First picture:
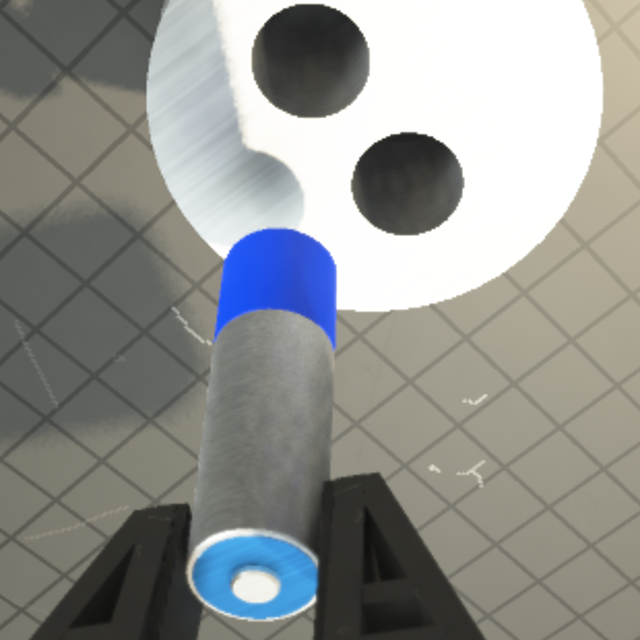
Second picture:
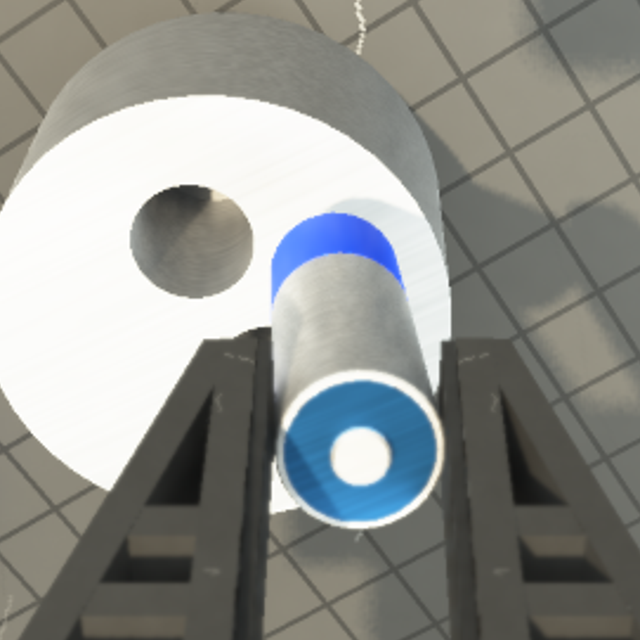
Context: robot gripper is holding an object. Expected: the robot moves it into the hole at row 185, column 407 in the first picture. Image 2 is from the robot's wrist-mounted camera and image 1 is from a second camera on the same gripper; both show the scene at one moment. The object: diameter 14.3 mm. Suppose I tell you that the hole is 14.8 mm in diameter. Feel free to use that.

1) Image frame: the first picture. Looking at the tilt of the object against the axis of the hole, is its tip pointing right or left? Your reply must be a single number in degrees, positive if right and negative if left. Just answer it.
2

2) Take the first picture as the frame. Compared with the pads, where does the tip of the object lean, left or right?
right

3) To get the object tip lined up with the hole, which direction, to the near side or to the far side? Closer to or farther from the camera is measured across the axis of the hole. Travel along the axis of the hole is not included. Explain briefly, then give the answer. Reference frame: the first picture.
The first picture: tip at (280, 272), hole at (407, 185)
The second picture: tip at (334, 274), hole at (192, 242)
Let g be the gap along the axis, d the offset away from the first picture's camera, and s the offset to the right in the first picture
s ≈ -16.4 mm
In the first picture it looks 9.0 mm out along the axis: 0.44 g + 0.9 d + 0.09 s = 9.0
In the second picture it looks 0.2 mm out along the axis: 0.43 g - 0.9 d + 0.05 s = 0.2
Solving: g = 13.2 mm, d = 5.2 mm
=> near side

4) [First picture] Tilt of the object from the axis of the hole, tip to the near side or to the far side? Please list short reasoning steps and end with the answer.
If it were straight, the object would be seen about 29° from end-on
It's seen about 38° from end-on
Its rear end leans 38 - 29 = 9° to the far side, so its tip points to the near side
=> near side

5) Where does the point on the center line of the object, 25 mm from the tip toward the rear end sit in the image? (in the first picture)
(269, 409)

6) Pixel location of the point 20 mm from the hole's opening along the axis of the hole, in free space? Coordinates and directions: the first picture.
(414, 259)

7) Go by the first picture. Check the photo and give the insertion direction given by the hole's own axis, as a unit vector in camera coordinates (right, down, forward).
[-0.02, -0.60, 0.80]

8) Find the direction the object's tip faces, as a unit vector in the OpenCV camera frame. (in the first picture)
[0.01, -0.72, 0.70]

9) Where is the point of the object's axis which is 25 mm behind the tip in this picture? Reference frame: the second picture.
(345, 350)

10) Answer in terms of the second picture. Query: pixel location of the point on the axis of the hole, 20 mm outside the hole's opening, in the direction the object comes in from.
(176, 320)

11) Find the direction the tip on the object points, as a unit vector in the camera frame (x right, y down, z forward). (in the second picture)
[-0.06, -0.34, 0.94]

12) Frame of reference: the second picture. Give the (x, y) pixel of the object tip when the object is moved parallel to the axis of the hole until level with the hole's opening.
(335, 224)

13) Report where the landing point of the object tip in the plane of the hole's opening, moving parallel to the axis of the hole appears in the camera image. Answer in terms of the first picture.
(283, 223)

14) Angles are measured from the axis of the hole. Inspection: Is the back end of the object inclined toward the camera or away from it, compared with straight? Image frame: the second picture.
The back end is inclined 9° toward the camera.

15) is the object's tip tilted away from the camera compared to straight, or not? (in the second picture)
yes
